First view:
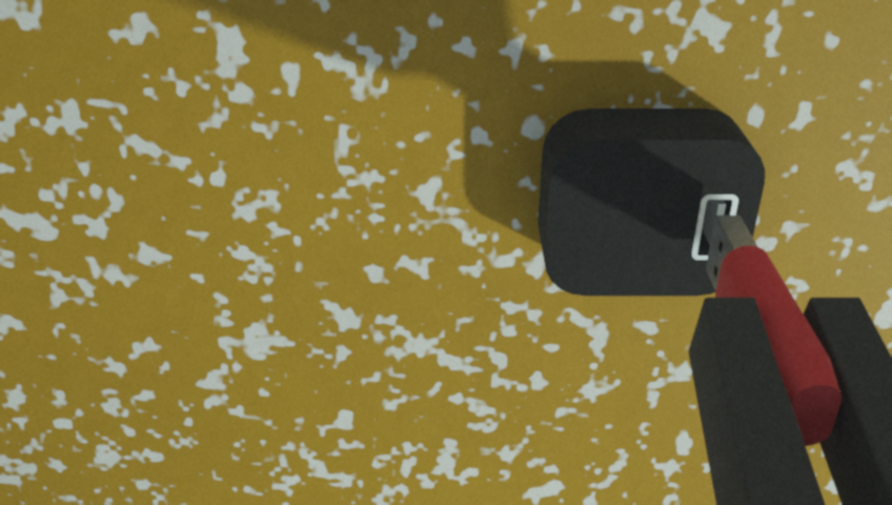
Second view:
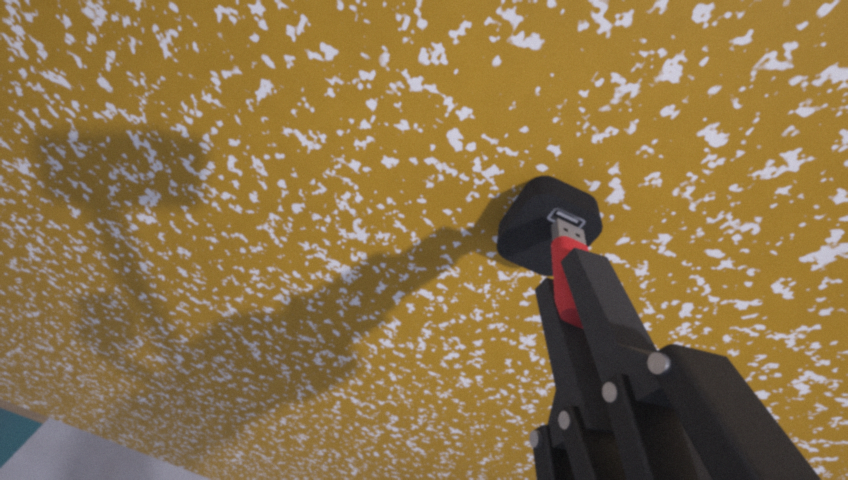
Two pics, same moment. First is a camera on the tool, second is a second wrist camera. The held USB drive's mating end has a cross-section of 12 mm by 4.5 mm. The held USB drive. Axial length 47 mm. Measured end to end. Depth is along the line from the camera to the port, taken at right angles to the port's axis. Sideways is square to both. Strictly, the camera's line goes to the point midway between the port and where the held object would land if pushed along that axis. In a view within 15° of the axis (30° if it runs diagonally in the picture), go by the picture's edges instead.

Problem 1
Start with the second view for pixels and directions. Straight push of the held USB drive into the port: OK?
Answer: Yes. It's lined up and straight, so push it straight in.
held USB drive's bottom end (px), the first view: (722, 242)
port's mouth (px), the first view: (714, 228)
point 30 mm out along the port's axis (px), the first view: (763, 321)
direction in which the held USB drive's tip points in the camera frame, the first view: [0.00, -0.53, 0.85]
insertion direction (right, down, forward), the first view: [0.00, -0.53, 0.85]
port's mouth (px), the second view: (566, 219)
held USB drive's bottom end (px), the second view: (567, 227)
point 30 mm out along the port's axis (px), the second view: (572, 269)
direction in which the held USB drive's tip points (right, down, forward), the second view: [0.20, -0.63, 0.75]
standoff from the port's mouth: 5.4 mm
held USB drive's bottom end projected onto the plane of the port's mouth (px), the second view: (566, 219)
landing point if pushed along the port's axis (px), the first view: (714, 228)
